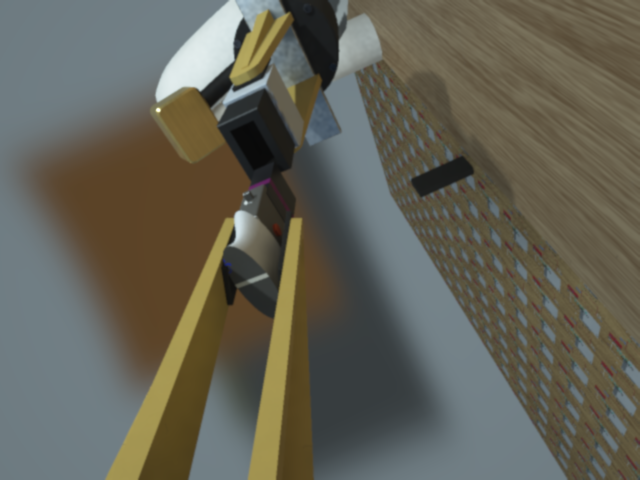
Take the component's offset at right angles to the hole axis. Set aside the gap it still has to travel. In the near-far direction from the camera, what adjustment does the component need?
Move it nearer the camera.

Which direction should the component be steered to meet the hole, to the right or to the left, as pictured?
It should be steered to the left.

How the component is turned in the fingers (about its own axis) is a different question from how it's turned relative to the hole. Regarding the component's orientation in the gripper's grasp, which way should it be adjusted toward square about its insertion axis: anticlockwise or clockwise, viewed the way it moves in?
Clockwise

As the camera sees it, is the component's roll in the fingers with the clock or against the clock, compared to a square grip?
against the clock
